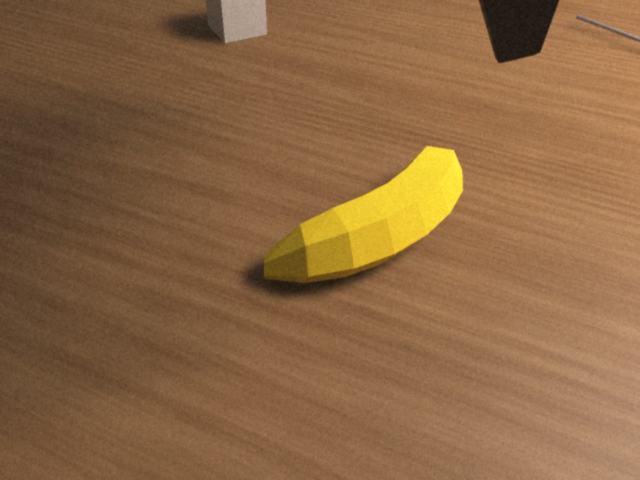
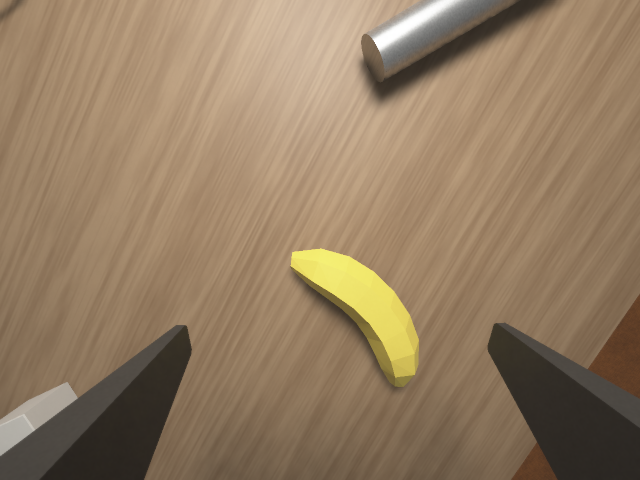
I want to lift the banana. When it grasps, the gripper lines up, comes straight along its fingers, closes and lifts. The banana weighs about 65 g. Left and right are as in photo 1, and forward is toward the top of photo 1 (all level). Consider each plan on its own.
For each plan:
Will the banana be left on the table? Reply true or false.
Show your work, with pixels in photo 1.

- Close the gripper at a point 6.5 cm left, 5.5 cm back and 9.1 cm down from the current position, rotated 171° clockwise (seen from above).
Open fingertips: (278, 176) and (328, 359)
Their height above the table: 1.1 cm
Way in: clear.
The fingers overlap it by 1.6 cm from their tips.
Width at the pads: 2.7 cm
Once gripped, the pads press on it about 10° from head-on.
Weight: about 65 g
Center of mass: (389, 212)
The pads can hold that.
Answer: false

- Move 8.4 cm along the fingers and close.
Open fingertips: (452, 102) and (513, 237)
Their height above the table: 2.2 cm
Way in: clear.
Between the pads: nothing. They close 0.3 cm to the side of it.
Answer: true
